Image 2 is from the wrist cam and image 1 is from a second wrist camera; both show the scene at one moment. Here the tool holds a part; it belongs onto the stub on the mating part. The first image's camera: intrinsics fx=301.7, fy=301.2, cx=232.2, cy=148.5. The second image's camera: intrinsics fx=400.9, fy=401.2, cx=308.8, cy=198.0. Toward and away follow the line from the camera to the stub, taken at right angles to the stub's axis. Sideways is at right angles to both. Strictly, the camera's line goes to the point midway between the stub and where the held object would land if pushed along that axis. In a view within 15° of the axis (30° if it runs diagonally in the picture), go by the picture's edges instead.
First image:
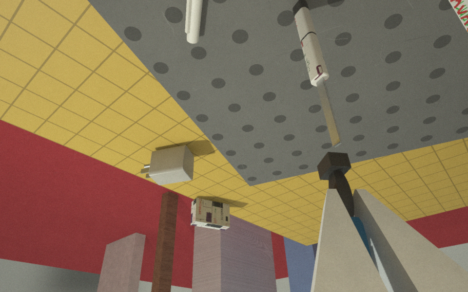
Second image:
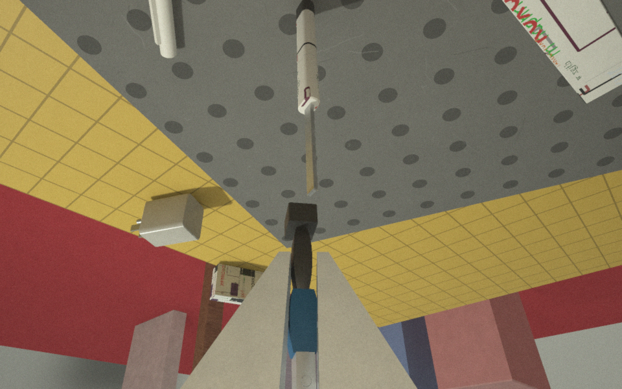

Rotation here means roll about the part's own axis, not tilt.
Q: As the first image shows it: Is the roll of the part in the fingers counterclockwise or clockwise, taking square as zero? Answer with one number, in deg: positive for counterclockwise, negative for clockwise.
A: -9
